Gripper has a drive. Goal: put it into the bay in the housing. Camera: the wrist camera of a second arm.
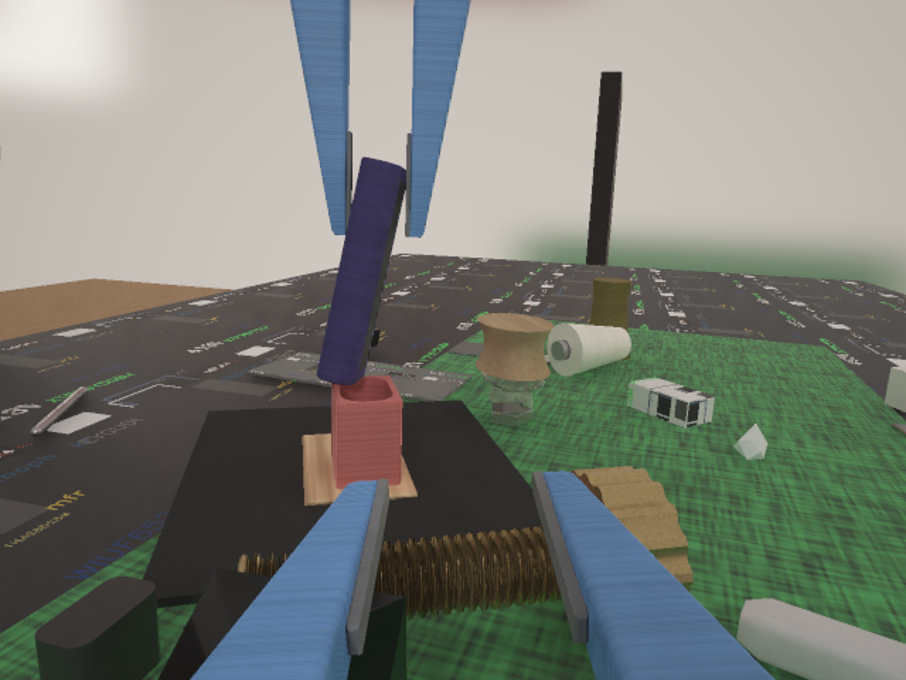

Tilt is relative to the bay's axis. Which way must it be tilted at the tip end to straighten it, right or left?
right
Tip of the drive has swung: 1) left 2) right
1
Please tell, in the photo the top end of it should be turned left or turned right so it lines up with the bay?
left
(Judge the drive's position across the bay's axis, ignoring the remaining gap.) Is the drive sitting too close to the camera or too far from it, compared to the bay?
Too far
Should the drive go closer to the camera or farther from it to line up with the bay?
Closer
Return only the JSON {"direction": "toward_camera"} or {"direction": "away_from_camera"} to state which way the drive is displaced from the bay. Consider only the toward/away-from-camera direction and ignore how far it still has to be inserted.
{"direction": "away_from_camera"}
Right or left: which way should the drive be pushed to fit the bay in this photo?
It should be pushed to the right.
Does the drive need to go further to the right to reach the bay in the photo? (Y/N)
Y
